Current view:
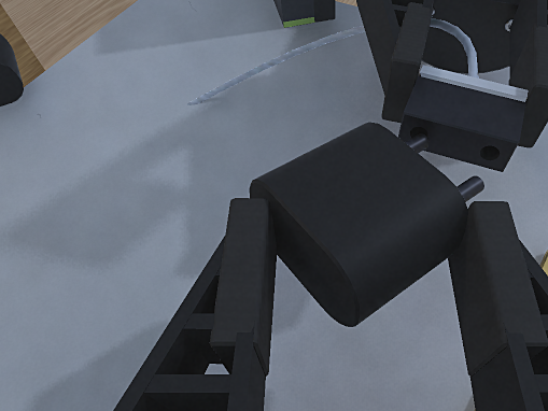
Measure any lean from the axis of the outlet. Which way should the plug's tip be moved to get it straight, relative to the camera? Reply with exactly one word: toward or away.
toward
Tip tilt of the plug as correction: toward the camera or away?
As correction, the tip should be tilted 4° toward the camera.
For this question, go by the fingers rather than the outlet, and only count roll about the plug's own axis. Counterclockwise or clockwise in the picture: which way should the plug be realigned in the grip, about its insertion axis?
counterclockwise
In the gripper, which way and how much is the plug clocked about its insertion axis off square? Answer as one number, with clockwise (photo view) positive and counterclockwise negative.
2°
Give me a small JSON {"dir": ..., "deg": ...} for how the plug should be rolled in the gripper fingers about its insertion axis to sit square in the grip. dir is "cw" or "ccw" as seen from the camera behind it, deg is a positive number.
{"dir": "ccw", "deg": 2}
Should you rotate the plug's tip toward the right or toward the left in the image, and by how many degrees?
Toward the left, 31°
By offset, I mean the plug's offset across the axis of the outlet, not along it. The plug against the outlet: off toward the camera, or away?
away
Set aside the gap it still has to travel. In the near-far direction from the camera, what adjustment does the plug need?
Move it nearer the camera.
